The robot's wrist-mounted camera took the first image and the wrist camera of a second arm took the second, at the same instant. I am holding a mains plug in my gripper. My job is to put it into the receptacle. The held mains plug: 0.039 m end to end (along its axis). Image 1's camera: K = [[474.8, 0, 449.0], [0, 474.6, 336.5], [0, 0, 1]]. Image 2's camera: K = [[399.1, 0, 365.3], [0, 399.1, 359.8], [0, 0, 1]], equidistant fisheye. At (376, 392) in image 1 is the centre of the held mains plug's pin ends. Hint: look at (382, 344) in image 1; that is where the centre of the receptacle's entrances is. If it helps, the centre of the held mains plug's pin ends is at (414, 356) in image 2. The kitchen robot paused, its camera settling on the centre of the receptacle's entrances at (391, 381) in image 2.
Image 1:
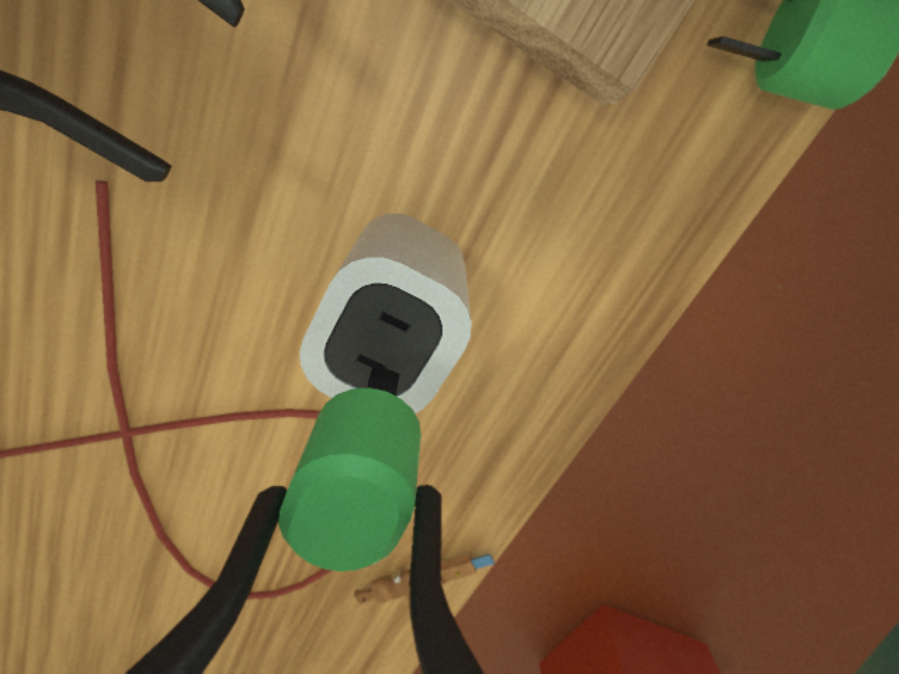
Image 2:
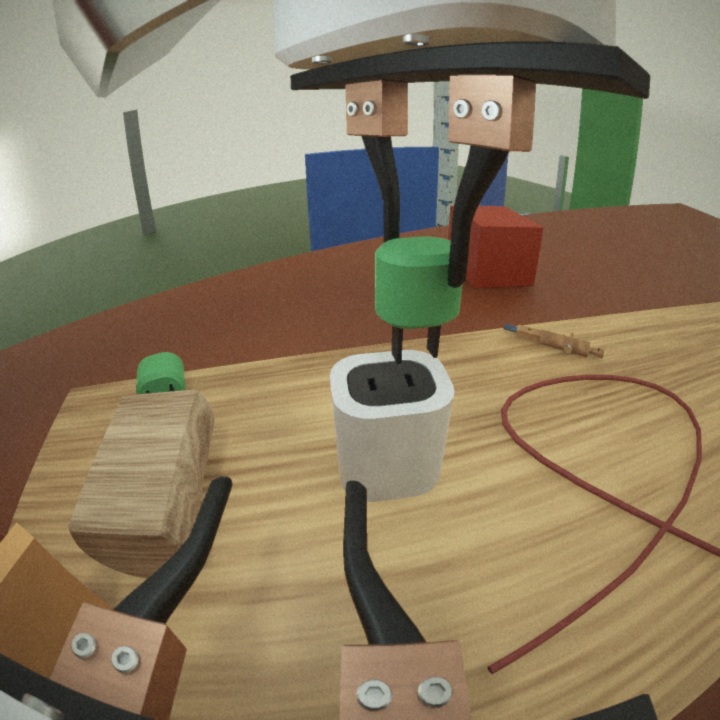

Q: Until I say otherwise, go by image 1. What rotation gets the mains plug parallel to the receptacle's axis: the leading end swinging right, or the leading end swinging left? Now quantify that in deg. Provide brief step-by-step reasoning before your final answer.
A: Leading end at (376, 392)
30 mm back along its center line: (352, 487)
If it were straight, that would be at (354, 486)
The difference has a component of 1.4 px left
At about 5.71 px/mm, that's 1.4 / 5.71 = 0.2 mm
Its rear end leans asin(0.2 / 30) = 0° that way
Answer: 0 degrees

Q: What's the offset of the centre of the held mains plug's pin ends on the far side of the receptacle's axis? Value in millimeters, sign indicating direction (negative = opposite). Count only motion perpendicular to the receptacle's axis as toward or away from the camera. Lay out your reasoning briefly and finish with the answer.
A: Image 1: leading end at (376, 392), receptacle at (382, 344)
Image 2: leading end at (414, 356), receptacle at (391, 381)
Let g be the gap along the axis, d the offset away from image 1's camera, and s the offset to the right in image 1
s ≈ 1.4 mm
In image 1 it looks 11.2 mm out along the axis: 0.48 g + 0.88 d - 0.01 s = 11.2
In image 2 it looks 8.5 mm out along the axis: 0.79 g + 0.27 d + 0.55 s = 8.5
Solving: g = 6.7 mm, d = 9.1 mm
Answer: 9.1

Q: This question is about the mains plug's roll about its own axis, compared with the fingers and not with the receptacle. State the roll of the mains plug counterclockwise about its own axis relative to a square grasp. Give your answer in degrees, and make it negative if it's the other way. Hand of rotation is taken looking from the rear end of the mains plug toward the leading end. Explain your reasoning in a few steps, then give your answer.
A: Across its leading end, its midline runs from (363, 387) to (389, 396)
Square in the fingers, that would run from (363, 392) to (390, 392)
So it's rolled about 23° clockwise
Answer: -23

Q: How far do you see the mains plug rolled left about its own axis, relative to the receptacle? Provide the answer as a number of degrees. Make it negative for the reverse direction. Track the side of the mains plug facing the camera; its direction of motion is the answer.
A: 6

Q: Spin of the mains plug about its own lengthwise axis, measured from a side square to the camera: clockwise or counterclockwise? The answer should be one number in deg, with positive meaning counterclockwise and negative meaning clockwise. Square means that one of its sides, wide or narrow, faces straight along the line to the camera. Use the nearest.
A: -7

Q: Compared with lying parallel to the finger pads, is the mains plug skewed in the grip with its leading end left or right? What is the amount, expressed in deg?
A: right, 1 degree

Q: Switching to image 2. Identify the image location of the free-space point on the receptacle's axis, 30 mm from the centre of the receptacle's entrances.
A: (393, 300)

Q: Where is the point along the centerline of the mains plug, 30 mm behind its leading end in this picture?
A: (419, 272)

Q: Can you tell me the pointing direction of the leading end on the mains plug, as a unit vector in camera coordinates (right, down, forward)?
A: [0.01, 0.82, 0.58]

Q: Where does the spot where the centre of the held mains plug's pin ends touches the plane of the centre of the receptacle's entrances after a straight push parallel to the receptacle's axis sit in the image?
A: (413, 372)

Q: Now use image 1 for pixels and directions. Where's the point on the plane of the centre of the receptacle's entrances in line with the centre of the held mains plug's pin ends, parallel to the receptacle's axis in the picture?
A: (380, 377)

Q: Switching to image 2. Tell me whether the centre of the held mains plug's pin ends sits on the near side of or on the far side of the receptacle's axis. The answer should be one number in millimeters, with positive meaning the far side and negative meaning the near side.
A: 5.5
